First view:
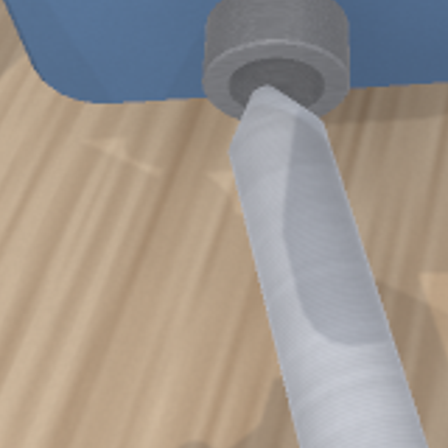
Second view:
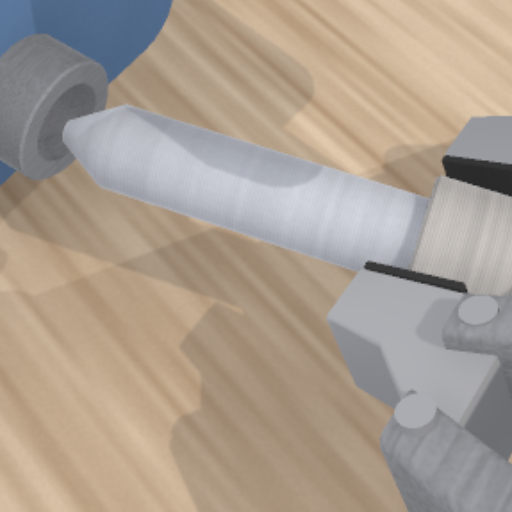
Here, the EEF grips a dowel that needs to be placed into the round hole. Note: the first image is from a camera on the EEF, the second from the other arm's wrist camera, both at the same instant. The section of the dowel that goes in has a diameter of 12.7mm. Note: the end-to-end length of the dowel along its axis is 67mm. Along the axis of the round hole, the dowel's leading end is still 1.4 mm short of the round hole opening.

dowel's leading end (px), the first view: (263, 93)
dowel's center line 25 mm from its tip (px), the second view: (226, 181)
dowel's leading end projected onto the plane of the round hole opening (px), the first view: (264, 84)
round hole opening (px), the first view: (276, 86)
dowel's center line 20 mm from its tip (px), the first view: (301, 227)
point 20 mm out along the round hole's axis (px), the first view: (274, 226)
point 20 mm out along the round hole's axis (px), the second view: (175, 186)
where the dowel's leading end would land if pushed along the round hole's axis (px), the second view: (59, 126)
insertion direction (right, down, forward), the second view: [-0.82, -0.47, 0.33]
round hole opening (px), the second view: (67, 122)
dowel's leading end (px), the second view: (67, 131)
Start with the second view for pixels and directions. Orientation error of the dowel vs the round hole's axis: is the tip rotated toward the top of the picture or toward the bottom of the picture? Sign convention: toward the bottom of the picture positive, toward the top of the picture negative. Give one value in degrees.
+13
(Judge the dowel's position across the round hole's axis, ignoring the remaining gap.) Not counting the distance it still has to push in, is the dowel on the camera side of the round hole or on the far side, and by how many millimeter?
On the camera side, 1.4 mm.
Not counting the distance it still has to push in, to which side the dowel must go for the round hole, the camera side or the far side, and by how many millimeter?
To the far side, 1.4 mm.
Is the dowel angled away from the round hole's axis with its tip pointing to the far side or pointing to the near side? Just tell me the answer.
near side
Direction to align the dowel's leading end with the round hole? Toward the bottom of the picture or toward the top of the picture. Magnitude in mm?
1.1 mm up
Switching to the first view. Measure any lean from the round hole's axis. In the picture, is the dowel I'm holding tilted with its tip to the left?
Yes
